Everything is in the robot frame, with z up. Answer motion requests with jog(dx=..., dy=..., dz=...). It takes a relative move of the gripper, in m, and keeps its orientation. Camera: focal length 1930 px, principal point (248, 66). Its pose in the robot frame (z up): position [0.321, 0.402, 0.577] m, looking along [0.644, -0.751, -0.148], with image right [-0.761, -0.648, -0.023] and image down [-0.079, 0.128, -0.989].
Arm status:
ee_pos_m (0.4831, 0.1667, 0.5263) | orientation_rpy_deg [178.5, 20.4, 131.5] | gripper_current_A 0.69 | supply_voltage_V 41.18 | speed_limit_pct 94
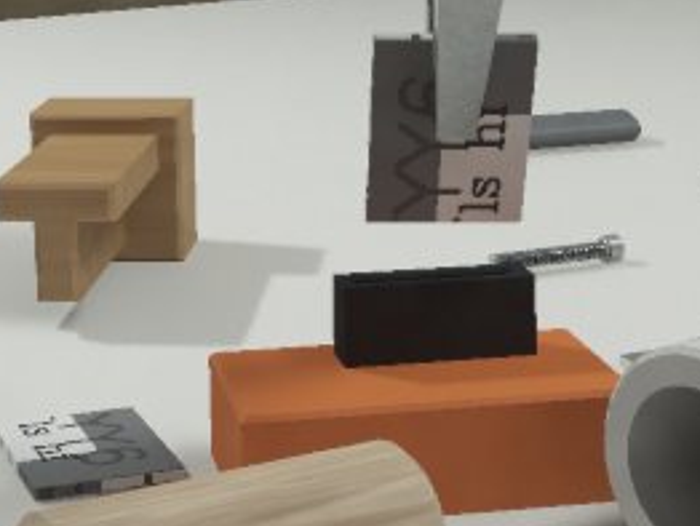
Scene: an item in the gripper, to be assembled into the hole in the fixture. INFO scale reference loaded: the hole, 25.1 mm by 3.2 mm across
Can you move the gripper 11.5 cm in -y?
jog(dx=0.0000, dy=-0.1150, dz=0.0000)
